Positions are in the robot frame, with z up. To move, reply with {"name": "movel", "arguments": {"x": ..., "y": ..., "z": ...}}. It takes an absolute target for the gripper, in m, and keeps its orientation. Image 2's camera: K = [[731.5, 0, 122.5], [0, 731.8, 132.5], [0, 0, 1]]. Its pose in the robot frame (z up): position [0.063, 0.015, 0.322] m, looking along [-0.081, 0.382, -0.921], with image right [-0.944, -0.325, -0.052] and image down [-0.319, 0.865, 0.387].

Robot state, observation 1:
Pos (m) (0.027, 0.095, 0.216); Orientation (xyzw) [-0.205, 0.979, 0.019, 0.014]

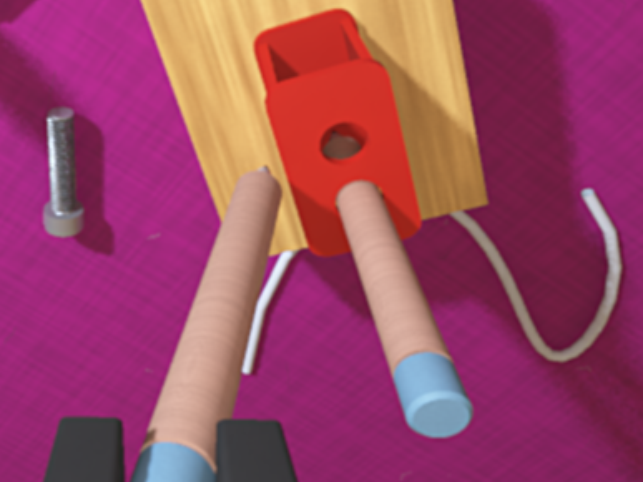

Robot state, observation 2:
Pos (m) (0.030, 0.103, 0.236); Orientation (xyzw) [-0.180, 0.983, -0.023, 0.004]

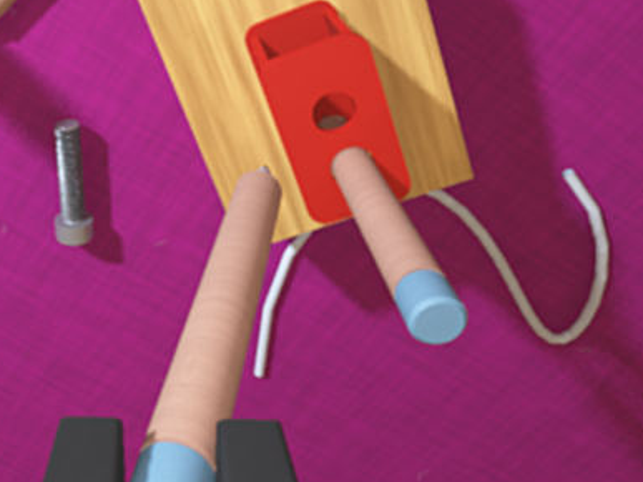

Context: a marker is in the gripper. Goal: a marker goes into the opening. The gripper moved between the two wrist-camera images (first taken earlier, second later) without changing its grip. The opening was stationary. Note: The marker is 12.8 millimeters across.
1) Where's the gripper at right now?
(0.030, 0.103, 0.236)
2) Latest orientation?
[-0.180, 0.983, -0.023, 0.004]
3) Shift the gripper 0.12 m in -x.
{"name": "movel", "arguments": {"x": -0.090, "y": 0.103, "z": 0.236}}
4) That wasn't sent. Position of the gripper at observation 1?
(0.027, 0.095, 0.216)
